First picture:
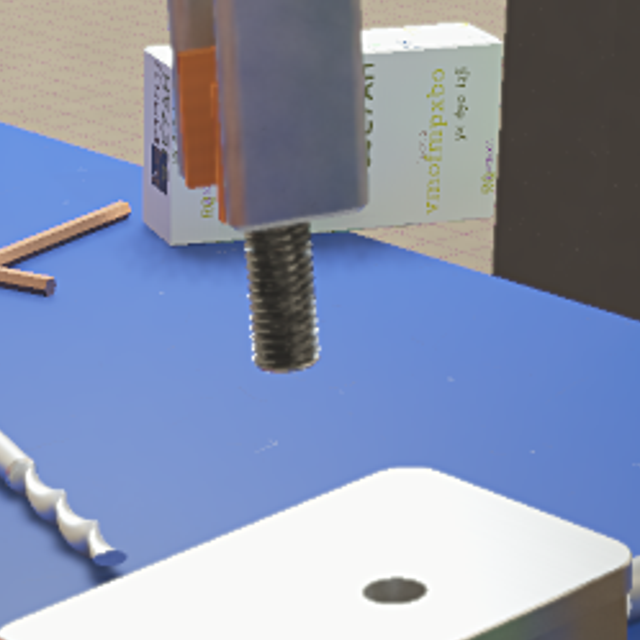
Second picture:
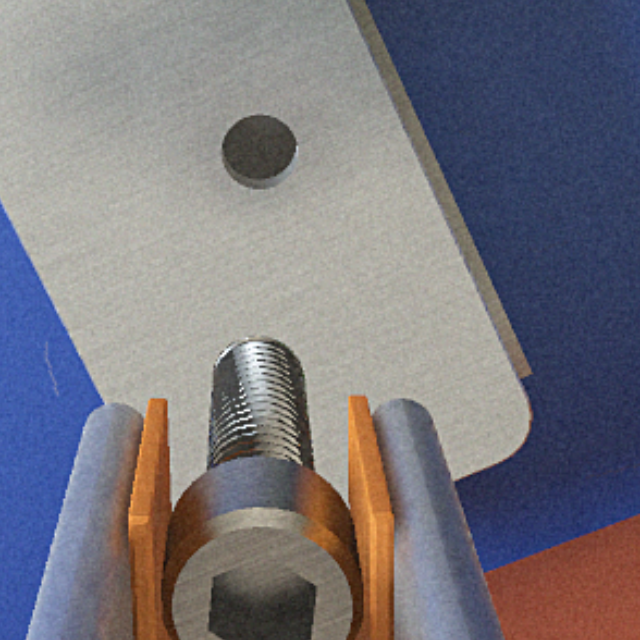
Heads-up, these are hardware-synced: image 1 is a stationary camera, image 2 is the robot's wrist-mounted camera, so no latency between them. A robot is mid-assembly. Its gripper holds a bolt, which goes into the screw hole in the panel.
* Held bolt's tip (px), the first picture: [286, 361]
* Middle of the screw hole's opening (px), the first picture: [394, 590]
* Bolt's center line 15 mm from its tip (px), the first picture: [279, 266]
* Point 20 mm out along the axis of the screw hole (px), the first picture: [390, 472]
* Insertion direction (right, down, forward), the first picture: [0.11, 0.90, 0.43]
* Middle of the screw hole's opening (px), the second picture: [259, 152]
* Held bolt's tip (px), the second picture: [258, 377]
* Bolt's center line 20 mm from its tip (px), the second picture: [260, 469]
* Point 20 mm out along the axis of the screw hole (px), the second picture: [261, 191]
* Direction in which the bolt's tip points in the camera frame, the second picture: [0.04, -0.22, 0.98]
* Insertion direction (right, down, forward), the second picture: [0.03, -0.20, 0.98]
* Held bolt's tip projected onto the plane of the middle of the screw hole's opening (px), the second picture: [255, 258]
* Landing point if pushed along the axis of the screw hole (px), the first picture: [299, 605]

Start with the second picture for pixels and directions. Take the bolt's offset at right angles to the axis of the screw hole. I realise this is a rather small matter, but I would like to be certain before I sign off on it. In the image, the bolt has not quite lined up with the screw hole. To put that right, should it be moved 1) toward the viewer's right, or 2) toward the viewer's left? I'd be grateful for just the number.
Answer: 1

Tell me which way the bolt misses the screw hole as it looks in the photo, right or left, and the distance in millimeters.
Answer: Left, 1.1 millimeters

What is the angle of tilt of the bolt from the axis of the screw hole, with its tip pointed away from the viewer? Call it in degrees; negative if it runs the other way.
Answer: -1

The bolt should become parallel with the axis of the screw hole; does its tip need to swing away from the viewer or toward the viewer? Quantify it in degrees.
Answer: 1° away

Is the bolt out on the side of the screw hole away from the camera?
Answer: Yes

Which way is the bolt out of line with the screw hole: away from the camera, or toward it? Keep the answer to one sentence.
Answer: It is out of line away from the camera.
